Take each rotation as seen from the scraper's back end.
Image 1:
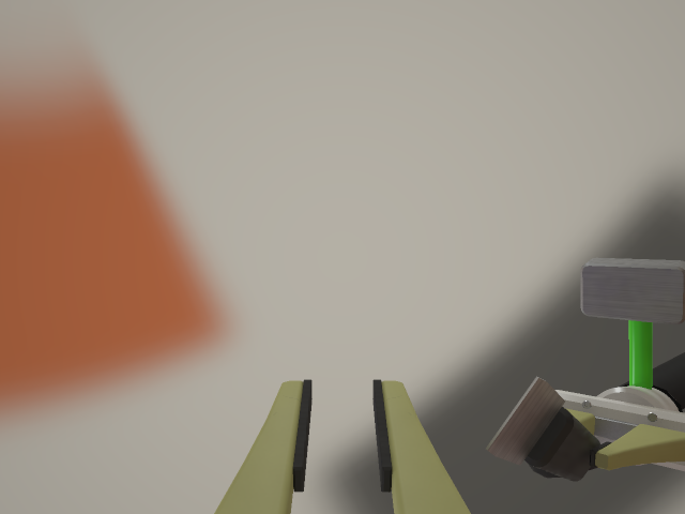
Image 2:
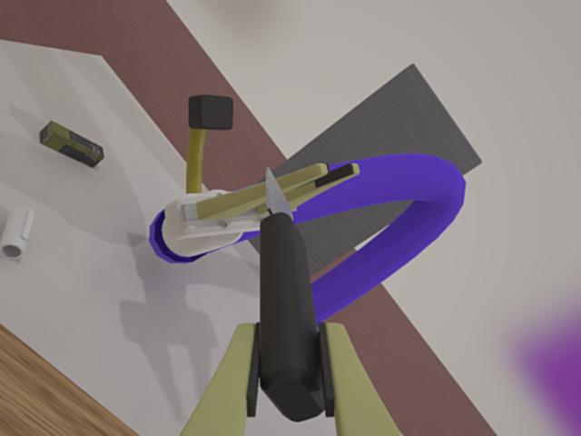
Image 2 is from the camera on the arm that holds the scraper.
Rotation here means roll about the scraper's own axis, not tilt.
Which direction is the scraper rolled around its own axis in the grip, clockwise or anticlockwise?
Anticlockwise
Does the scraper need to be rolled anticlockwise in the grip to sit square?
No
